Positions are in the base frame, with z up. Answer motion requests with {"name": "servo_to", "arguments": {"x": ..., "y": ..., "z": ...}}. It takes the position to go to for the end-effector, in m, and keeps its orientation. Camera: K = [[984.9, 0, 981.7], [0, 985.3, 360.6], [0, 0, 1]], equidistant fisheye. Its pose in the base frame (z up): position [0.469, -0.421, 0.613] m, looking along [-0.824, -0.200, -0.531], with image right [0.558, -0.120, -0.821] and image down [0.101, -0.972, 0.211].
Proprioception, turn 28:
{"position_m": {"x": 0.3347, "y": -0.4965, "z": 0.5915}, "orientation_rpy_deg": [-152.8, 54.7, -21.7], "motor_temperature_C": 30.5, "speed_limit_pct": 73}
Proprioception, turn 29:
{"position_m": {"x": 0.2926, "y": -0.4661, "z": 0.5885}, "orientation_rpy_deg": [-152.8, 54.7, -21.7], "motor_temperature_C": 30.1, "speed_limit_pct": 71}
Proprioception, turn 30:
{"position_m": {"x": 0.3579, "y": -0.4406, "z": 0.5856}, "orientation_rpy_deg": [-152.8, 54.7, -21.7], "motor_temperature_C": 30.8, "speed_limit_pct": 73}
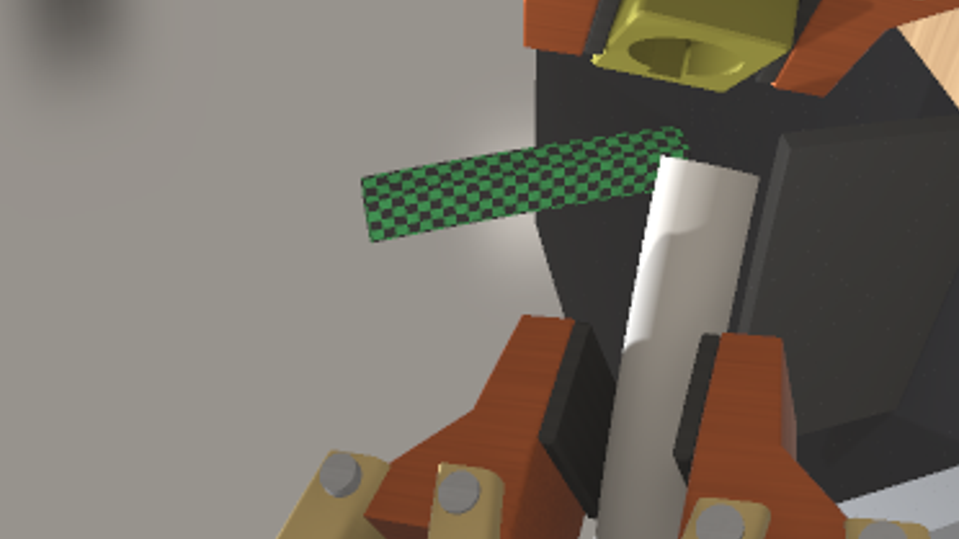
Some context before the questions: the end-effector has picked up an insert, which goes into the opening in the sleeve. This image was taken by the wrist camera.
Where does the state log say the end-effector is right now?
{"x": 0.3579, "y": -0.4406, "z": 0.5856}
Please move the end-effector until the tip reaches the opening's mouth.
{"name": "servo_to", "arguments": {"x": 0.3630, "y": -0.4287, "z": 0.5887}}
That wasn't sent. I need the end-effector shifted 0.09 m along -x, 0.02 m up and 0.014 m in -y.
{"name": "servo_to", "arguments": {"x": 0.2679, "y": -0.4546, "z": 0.6056}}
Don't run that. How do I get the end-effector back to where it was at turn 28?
{"name": "servo_to", "arguments": {"x": 0.3347, "y": -0.4965, "z": 0.5915}}
